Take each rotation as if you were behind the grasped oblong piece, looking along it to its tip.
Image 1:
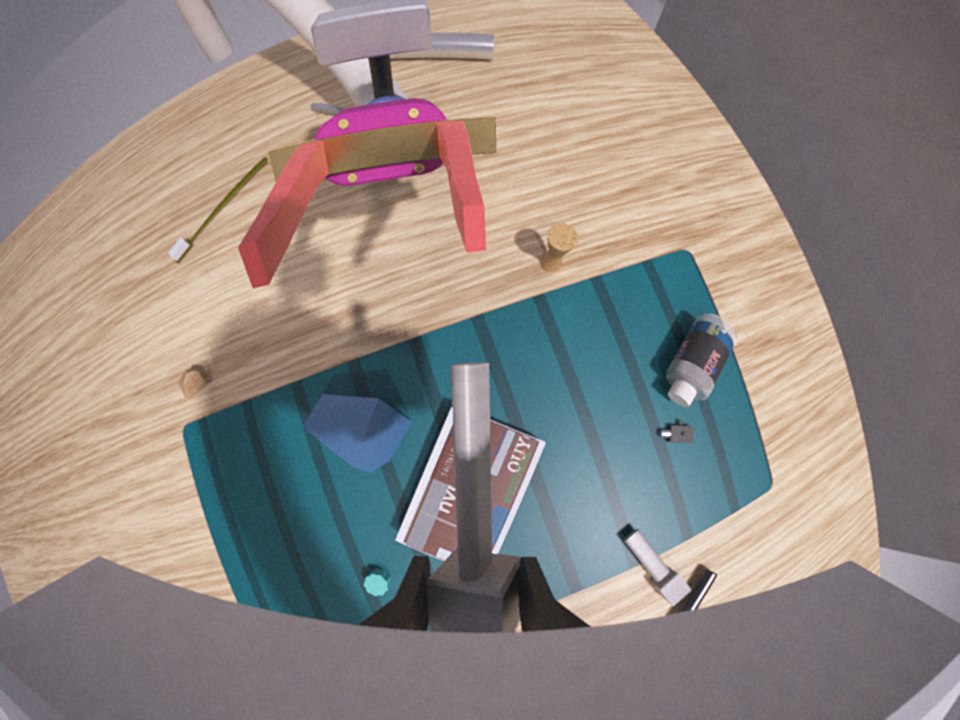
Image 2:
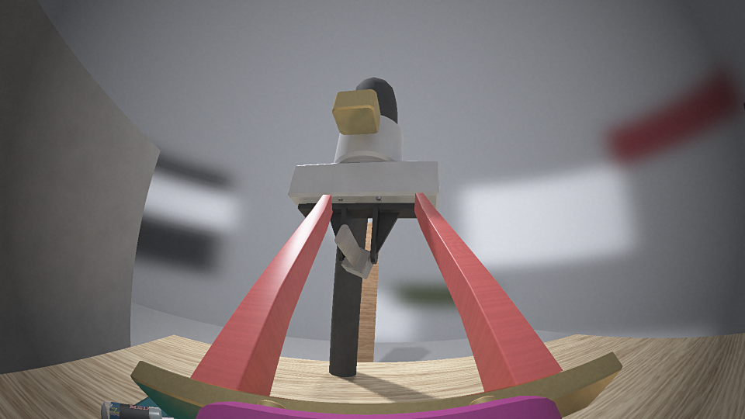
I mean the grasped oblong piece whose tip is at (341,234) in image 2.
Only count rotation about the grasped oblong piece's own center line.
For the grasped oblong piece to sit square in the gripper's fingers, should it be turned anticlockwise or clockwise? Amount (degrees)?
19.7° clockwise
